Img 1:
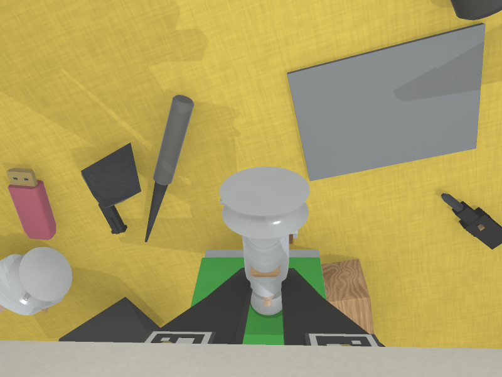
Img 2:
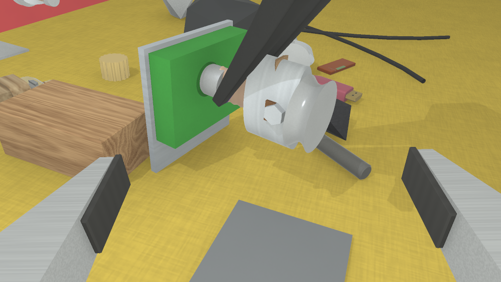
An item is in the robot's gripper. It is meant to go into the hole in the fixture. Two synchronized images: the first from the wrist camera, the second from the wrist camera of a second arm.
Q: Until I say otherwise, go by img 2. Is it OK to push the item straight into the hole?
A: Yes. It's lined up and straight, so slide it straight in.
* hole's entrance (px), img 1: (269, 301)
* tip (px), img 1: (268, 301)
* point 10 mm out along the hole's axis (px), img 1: (269, 287)
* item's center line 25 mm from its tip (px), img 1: (266, 265)
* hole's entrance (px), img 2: (208, 79)
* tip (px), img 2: (209, 78)
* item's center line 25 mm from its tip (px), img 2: (247, 91)
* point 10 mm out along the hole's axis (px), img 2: (222, 84)
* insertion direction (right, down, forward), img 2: [-0.84, -0.34, 0.43]
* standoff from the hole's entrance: 0.2 mm
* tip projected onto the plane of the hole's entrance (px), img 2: (209, 78)
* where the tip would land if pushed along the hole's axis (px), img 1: (268, 301)
